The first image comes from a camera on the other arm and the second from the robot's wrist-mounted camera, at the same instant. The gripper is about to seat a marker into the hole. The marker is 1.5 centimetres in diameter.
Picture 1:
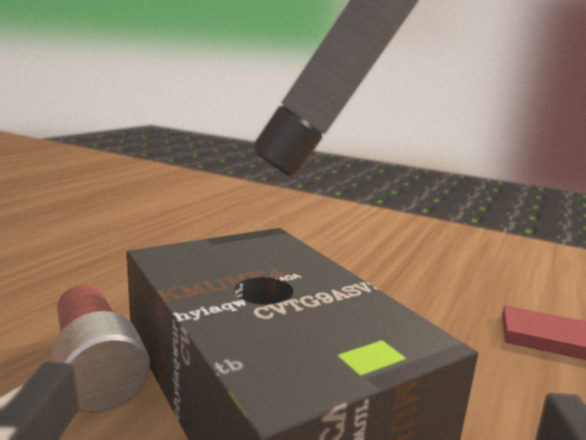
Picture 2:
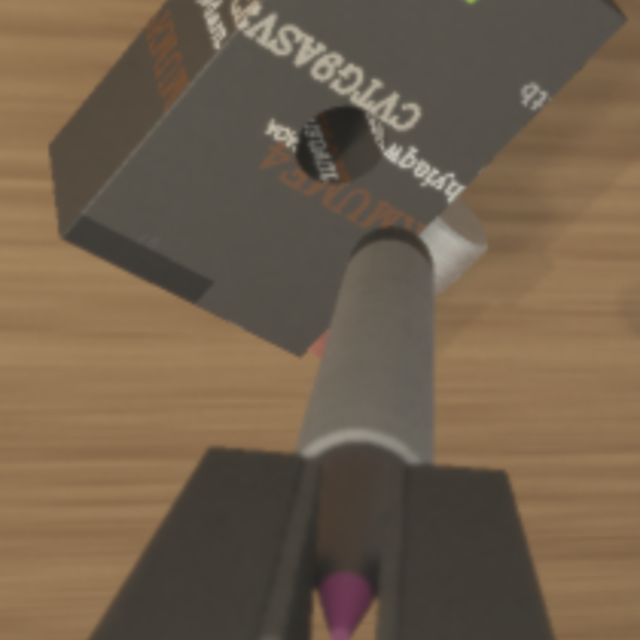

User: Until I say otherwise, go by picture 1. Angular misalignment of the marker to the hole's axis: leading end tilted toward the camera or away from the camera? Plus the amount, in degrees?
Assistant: toward, 6°

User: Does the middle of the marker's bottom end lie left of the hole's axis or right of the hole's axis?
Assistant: right

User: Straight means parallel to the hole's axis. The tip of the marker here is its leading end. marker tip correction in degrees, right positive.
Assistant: 32

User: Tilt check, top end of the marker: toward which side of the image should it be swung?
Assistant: Left

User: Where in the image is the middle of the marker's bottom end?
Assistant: [272, 163]

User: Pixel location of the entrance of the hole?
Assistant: [263, 290]

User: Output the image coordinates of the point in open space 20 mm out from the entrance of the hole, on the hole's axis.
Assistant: [266, 228]

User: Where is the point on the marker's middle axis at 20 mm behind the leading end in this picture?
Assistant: [313, 103]

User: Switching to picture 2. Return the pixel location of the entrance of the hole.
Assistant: [341, 145]

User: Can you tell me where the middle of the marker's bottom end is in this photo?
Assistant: [391, 267]

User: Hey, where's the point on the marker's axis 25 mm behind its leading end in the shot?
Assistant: [387, 298]

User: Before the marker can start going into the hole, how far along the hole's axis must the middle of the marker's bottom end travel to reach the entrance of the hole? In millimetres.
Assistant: 40 mm

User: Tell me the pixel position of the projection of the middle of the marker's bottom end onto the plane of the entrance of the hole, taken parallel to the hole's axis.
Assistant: [341, 141]

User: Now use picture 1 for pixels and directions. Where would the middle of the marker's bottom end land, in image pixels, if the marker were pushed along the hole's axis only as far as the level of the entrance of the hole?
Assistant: [266, 290]
